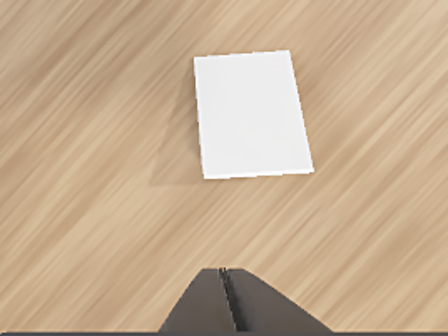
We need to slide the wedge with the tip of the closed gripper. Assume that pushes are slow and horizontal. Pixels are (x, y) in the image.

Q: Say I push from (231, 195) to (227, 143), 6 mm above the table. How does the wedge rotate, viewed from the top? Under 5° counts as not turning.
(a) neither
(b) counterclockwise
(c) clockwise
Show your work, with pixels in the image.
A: In the image, it goes mostly up.
The center of mass is at (248, 125).
The push's line passes left of the center of mass.
Pushing up, left of the center of mass, turns it clockwise.
Answer: c
